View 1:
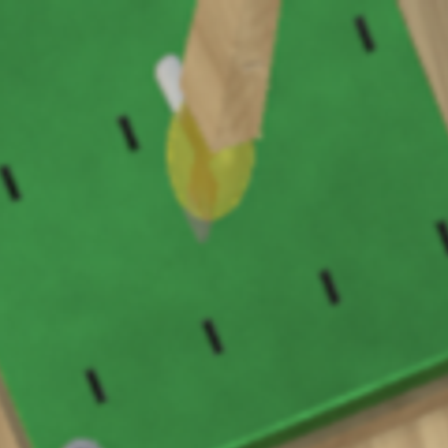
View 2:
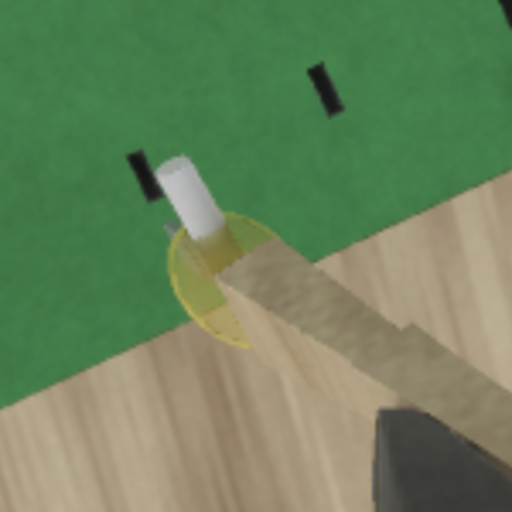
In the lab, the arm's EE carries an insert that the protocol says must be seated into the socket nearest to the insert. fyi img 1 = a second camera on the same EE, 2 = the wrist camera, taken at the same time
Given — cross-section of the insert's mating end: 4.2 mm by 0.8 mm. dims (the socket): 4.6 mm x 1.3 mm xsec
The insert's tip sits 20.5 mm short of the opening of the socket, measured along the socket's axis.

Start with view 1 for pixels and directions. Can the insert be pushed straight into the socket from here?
No. Tilt the insert's rear end 8° left and 7° to the near side, pivoting on its leading end. Turn it 4° clockwise, as seen from its rear end. Shift the insert 2.4 mm right and 2.2 mm to the near side. Then guide it straight in.
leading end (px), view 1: (195, 226)
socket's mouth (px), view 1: (212, 336)
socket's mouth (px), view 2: (145, 176)
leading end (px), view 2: (178, 242)
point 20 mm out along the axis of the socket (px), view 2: (207, 264)
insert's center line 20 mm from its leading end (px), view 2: (294, 316)
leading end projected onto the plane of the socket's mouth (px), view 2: (118, 154)
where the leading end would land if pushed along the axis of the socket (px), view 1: (195, 319)
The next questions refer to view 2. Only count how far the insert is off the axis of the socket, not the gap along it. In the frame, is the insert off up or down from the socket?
up
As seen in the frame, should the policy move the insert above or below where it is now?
Below
